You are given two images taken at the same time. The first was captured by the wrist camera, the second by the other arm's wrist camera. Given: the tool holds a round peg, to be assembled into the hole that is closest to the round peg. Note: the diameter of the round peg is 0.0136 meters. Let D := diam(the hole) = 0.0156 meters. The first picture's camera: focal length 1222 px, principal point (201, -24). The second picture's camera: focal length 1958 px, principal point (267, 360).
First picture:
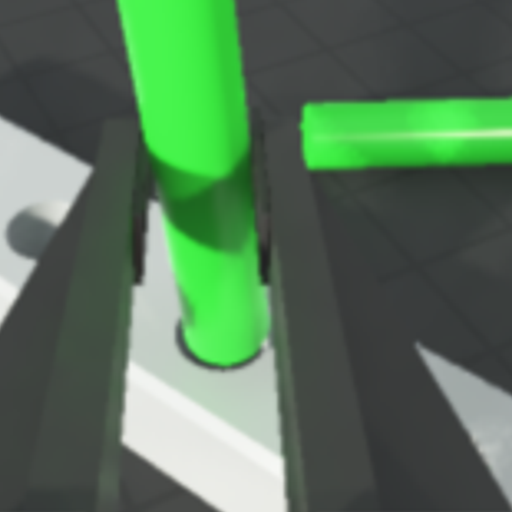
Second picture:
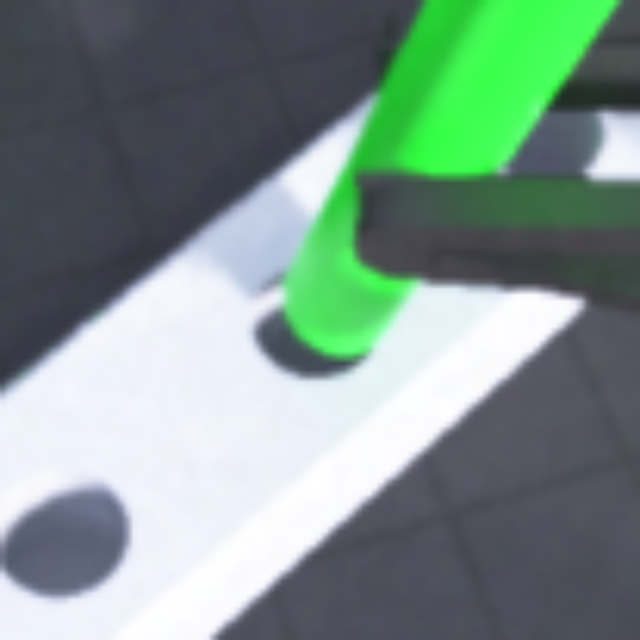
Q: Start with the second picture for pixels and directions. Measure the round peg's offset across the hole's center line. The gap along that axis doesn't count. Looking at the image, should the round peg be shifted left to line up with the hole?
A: Yes

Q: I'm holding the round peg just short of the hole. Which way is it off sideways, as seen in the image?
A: Right.

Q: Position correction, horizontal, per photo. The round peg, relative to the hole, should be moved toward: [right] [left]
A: Left

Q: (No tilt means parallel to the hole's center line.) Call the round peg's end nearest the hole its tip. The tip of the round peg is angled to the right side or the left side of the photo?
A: It is angled to the left side.

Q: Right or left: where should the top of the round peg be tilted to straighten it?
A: left

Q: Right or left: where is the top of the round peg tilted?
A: right

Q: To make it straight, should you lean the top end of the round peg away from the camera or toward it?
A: away
